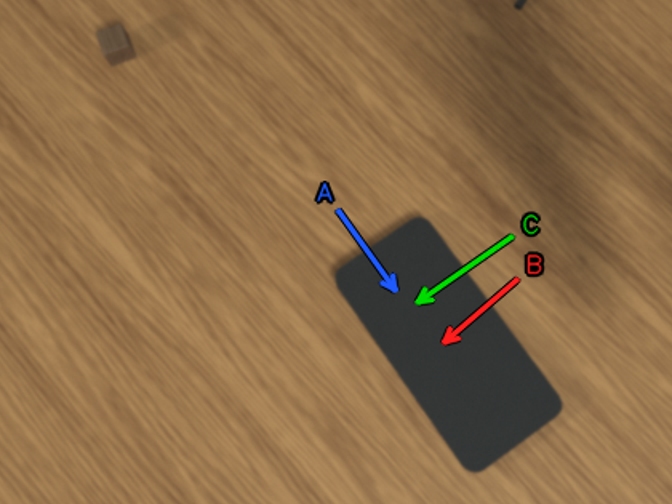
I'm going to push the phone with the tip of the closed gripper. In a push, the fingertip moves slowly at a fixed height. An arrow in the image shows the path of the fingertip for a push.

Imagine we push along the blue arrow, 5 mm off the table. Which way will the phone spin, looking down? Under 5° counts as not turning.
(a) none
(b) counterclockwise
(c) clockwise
a
